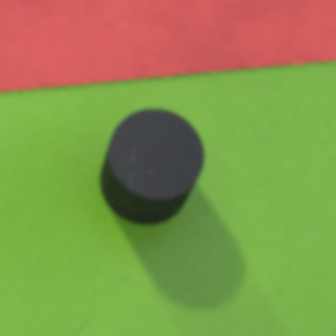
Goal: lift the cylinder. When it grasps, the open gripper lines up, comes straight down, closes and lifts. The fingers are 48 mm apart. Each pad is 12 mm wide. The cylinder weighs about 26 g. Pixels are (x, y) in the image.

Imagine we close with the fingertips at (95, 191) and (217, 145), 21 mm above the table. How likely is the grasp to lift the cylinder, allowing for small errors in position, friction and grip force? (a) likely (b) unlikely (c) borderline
a
